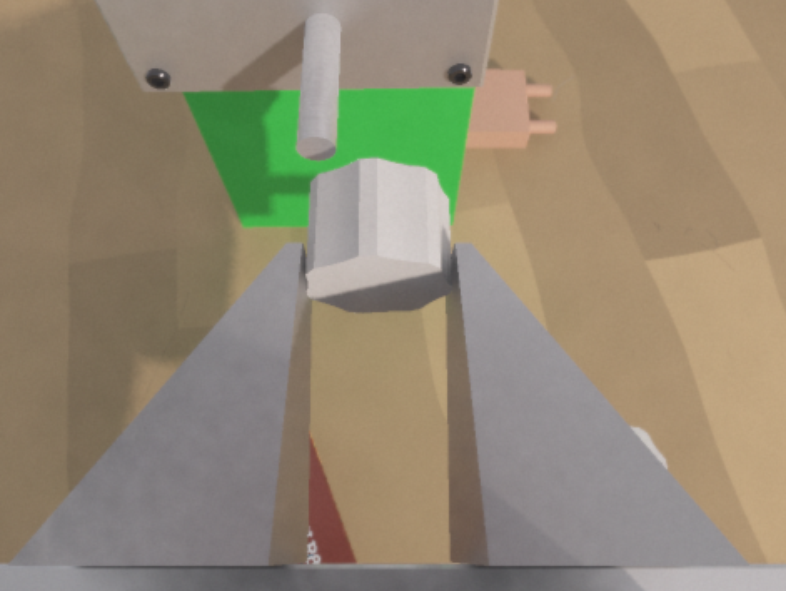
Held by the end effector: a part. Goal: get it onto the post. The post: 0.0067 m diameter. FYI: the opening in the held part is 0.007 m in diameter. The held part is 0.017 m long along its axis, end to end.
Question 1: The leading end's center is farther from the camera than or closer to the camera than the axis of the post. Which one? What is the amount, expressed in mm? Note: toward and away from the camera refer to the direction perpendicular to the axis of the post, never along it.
Farther, 6.5 mm
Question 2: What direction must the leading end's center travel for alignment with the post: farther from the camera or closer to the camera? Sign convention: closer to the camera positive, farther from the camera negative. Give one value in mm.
+6.5
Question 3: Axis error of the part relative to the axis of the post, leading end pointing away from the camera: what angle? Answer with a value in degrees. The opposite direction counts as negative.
-1
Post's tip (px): (316, 149)
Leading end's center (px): (377, 197)
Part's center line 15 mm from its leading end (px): (377, 275)
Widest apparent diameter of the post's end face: 40 px
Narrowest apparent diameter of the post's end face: 24 px
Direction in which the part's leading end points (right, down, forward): [0.00, -0.91, 0.41]
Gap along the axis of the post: 4.9 mm
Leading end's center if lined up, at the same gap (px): (314, 173)
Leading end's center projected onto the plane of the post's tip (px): (377, 173)
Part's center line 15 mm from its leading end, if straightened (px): (377, 275)
